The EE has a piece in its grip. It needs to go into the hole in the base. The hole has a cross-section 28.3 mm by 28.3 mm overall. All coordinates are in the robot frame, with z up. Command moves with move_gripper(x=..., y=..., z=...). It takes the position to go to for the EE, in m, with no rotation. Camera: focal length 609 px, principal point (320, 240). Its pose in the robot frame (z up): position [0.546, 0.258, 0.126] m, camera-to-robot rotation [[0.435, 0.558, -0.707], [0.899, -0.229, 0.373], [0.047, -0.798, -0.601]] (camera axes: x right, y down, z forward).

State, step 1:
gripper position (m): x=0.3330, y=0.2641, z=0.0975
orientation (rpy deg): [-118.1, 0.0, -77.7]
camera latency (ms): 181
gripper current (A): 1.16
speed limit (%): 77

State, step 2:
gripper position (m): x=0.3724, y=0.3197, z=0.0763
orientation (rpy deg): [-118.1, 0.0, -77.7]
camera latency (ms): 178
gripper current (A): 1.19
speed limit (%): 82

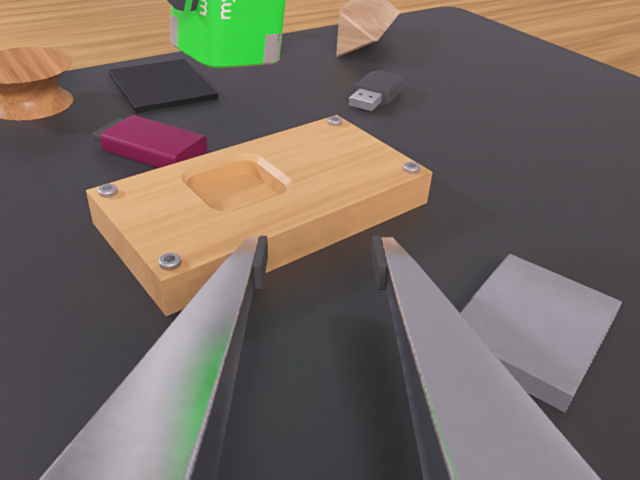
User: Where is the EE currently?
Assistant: x=0.3724, y=0.3197, z=0.0763
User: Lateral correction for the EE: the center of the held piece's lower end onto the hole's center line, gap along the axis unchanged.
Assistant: move_gripper(x=0.3771, y=0.3204, z=0.0763)
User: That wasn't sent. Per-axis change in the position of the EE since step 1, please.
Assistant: x=0.0394, y=0.0556, z=-0.0212
